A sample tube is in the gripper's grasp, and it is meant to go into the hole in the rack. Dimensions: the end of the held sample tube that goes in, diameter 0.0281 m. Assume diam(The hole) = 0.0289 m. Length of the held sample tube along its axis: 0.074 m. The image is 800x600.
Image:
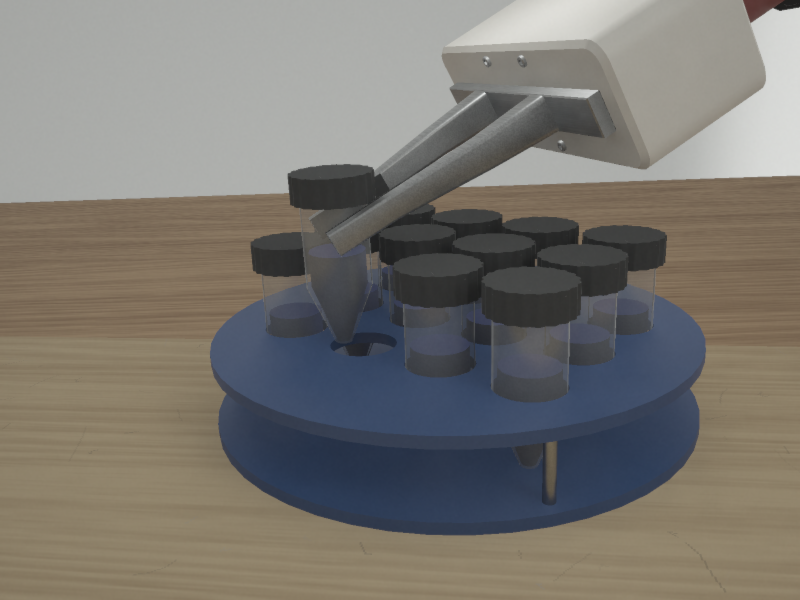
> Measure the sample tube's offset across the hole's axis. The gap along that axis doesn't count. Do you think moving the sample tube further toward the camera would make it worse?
No
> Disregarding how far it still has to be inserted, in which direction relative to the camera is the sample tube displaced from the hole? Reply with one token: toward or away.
away
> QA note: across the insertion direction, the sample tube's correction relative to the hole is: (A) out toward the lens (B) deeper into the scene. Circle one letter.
A
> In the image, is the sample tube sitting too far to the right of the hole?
No
